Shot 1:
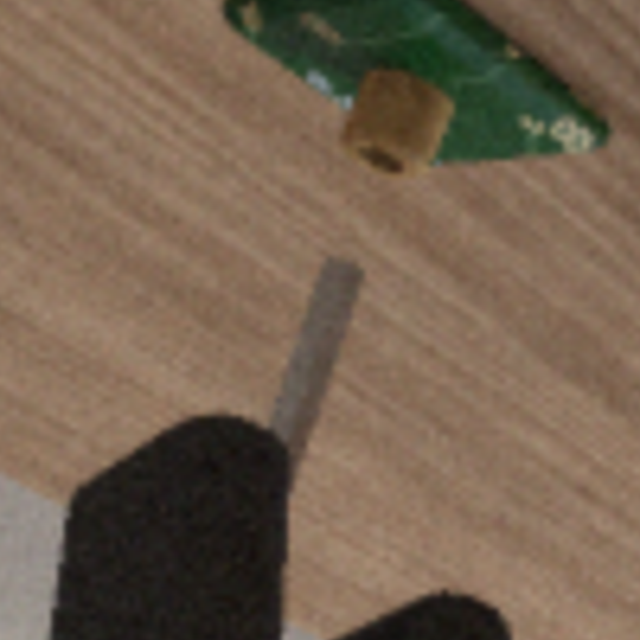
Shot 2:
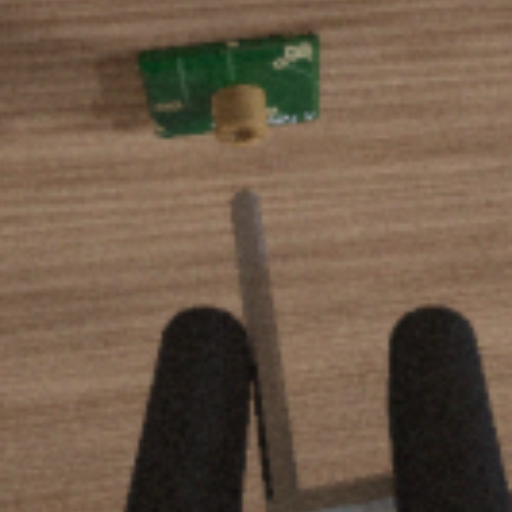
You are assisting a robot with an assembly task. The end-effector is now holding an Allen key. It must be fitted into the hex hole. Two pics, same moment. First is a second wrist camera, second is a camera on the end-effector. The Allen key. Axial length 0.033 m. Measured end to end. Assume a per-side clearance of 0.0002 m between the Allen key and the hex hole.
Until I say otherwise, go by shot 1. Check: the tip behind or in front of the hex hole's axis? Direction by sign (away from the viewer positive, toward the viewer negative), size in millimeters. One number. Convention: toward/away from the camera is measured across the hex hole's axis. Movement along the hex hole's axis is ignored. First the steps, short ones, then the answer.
Shot 1: tip at [344, 266], hex hole at [380, 160]
Shot 2: tip at [243, 196], hex hole at [241, 135]
Let g be the gap along the axis, d the offset away from shot 1's camera, and s the offset to the right in shot 1
s ≈ 0.5 mm
In shot 1 it looks 7.1 mm out along the axis: 0.94 g + 0.34 d = 7.1
In shot 2 it looks -0.4 mm across the axis (right is positive): 0.56 d + 0.83 s = -0.4
Solving: g = 8.1 mm, d = -1.5 mm
Answer: -1.5
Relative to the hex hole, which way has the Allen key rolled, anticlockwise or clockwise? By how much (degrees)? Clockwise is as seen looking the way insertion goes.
Can't tell exactly from this view: somewhere between 20° clockwise and 28° anticlockwise. I'd look again from closer, or from another side.
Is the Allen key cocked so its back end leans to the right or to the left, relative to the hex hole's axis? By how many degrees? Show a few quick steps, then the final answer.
Tip at [344, 266]
10 mm back along its center line: [296, 407]
If it were straight, that would be at [286, 405]
The difference has a component of 10.0 px to the right
At about 15.3 px/mm, that's 10.0 / 15.3 = 0.7 mm
Its back end leans asin(0.7 / 10) = 4° that way, so its tip points to the left
Answer: Right, 4°
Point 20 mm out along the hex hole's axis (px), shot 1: [266, 433]
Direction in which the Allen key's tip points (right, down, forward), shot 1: [0.33, -0.94, 0.09]
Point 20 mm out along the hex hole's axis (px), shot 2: [258, 310]
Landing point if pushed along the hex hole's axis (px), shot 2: [237, 130]
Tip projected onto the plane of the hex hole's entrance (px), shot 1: [391, 155]
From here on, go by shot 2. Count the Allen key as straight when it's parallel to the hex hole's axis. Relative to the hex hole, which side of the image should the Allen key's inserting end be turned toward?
Right
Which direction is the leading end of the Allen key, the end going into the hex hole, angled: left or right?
left
